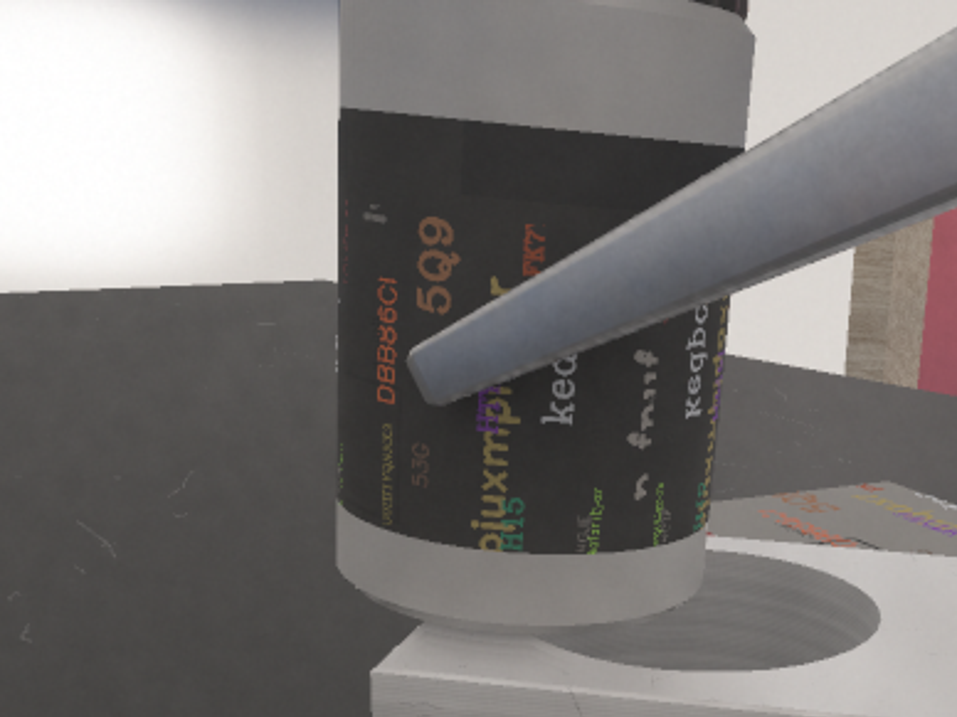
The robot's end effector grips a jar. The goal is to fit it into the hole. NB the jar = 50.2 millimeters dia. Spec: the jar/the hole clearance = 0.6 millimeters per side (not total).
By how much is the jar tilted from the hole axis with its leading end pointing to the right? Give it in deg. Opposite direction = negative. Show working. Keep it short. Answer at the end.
Leading end at [522, 576]
50 mm back along its center line: [542, 204]
If it were straight, that would be at [524, 203]
The difference has a component of 18.2 px to the right
At about 7.9 px/mm, that's 18.2 / 7.9 = 2.3 mm
Its back end leans asin(2.3 / 50) = 3° that way, so its leading end points to the left
Final answer: -3
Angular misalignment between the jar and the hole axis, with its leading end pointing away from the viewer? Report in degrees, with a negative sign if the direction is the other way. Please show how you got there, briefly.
If it were straight, the jar would be seen about 72° from end-on
It's seen about 72° from end-on
Its back end leans 72 - 72 = 0°
Final answer: 0
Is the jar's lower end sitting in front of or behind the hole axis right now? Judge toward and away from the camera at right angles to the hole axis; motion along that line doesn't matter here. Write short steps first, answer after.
Leading end at [522, 576], hole at [693, 602]
Gap along the axis ≈ 1.2 mm
Pushed straight in, it lands at [522, 584]
Its miss has a component of 13.5 px away from the viewer
Scale that way ≈ 2.3 px/mm
Offset = 13.5 / 2.3 = 5.9 mm
Final answer: behind
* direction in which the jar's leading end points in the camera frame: [-0.09, 0.94, 0.32]
